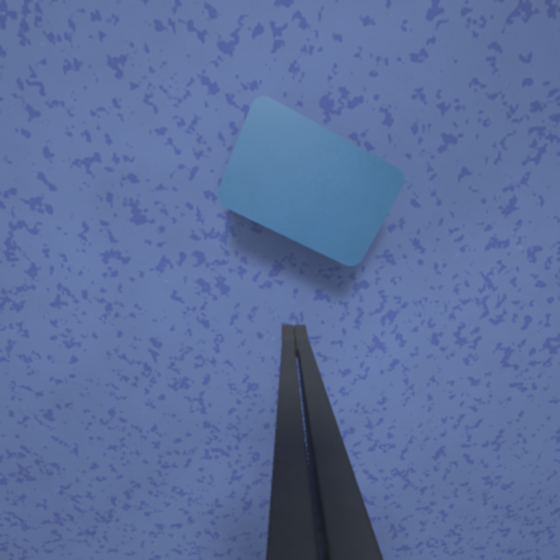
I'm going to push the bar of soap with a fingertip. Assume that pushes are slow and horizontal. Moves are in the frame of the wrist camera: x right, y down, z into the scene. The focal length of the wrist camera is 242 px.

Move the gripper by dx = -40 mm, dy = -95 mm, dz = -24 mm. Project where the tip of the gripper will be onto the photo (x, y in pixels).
(216, 150)

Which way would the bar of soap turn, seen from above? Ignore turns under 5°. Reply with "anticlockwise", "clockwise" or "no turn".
clockwise

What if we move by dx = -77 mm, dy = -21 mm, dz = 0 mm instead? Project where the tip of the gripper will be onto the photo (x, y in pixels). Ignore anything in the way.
(166, 294)
